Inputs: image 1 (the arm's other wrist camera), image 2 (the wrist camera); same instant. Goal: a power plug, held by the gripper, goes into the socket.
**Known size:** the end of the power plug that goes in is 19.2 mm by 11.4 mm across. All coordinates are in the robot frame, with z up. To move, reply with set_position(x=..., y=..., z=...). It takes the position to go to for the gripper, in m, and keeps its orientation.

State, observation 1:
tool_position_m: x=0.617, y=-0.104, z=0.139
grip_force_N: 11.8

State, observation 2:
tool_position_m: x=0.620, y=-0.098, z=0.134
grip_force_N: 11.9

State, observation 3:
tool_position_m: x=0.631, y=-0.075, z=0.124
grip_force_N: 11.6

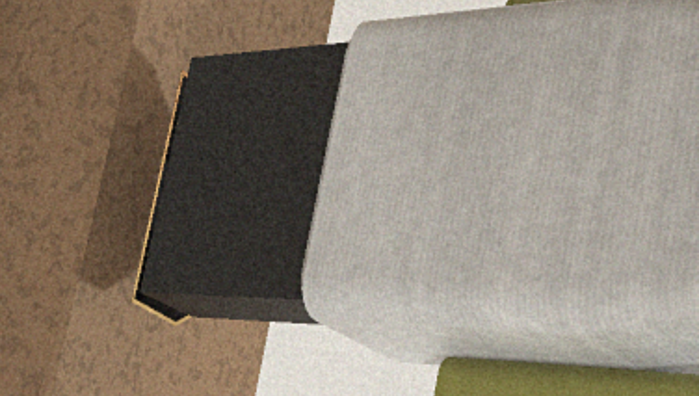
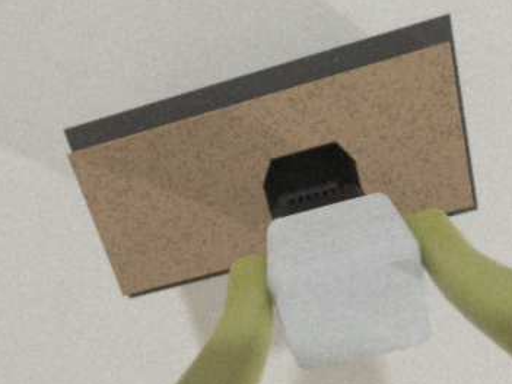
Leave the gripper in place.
set_position(x=0.631, y=-0.075, z=0.124)
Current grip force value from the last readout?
11.6 N
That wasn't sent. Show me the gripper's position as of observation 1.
x=0.617, y=-0.104, z=0.139
